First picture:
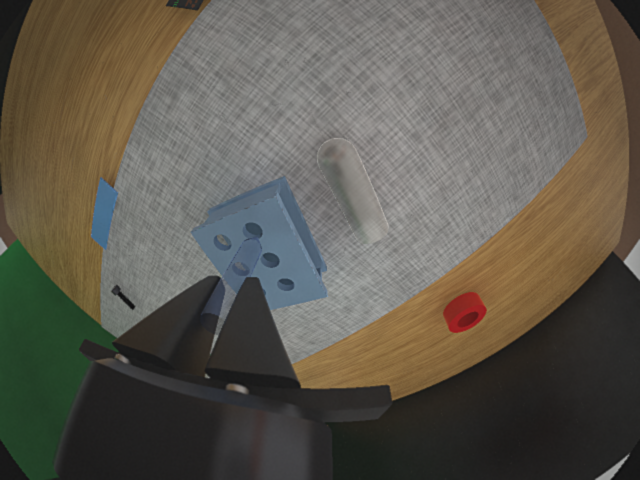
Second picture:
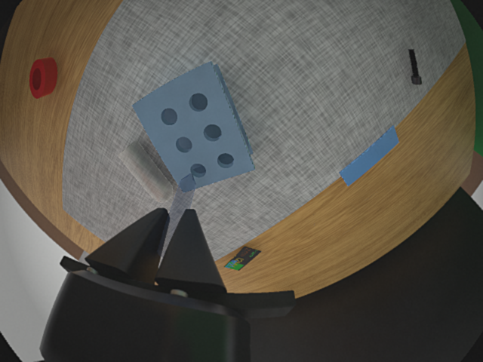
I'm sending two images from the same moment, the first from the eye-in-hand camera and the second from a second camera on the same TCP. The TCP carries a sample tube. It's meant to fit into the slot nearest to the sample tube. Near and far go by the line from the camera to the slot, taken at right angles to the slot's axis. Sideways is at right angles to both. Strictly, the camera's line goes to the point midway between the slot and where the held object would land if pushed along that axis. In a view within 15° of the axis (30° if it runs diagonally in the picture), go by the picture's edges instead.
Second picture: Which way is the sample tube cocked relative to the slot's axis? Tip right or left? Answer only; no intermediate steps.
left
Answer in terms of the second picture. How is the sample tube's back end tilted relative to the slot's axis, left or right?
right
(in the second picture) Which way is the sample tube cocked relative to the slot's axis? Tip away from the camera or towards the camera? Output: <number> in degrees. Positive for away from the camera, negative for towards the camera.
-5.1
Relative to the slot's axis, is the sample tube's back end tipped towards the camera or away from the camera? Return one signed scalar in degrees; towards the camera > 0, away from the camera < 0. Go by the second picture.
-5.1
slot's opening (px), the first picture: (252, 231)
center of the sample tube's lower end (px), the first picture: (256, 239)
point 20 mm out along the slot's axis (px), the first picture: (243, 253)
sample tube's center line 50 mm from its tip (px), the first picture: (223, 303)
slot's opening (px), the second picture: (198, 170)
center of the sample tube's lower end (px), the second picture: (190, 174)
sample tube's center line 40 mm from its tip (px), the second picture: (176, 221)
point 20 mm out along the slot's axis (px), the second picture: (191, 186)
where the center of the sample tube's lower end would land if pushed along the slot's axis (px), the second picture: (193, 169)
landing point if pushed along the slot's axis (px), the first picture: (259, 232)
